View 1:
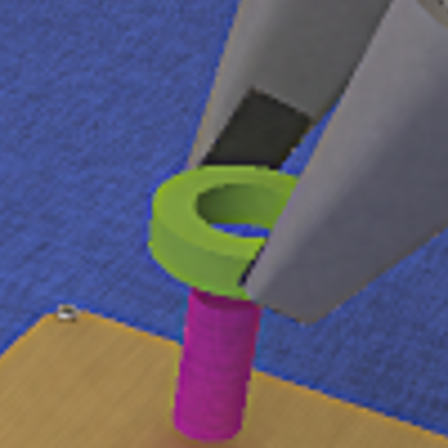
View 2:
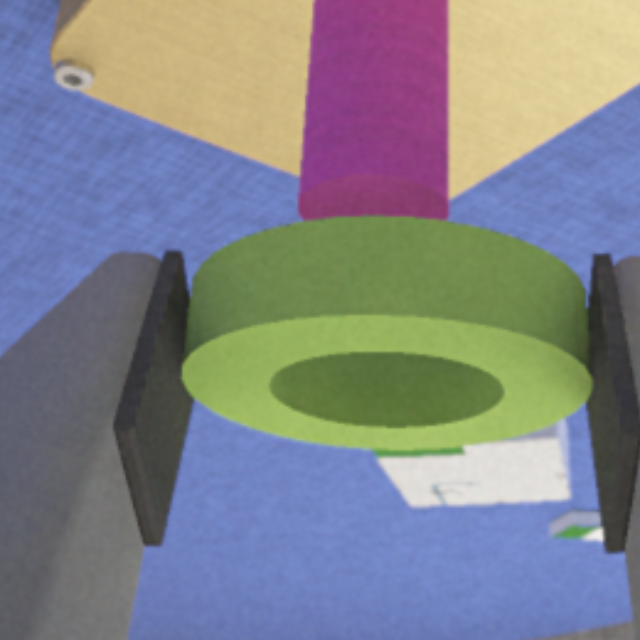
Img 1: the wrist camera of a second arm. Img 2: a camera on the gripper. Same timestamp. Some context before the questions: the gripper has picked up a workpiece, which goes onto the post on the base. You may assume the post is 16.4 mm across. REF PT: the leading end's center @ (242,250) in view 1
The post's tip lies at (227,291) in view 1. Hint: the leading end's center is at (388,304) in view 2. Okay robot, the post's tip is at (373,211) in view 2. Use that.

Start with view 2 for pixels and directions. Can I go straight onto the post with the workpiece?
Yes. It's lined up and straight, so slide it straight on.
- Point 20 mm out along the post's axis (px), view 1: (240,210)
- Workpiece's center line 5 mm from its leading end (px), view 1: (245,229)
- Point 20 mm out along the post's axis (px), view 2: (368,385)
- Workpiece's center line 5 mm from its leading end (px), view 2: (387,349)
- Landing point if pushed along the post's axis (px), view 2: (391,206)
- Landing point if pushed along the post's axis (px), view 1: (235,295)
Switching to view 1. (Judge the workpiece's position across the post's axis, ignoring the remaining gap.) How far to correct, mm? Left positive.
1.8 mm
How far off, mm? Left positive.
-1.8 mm
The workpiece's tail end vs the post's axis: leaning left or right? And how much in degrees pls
0°
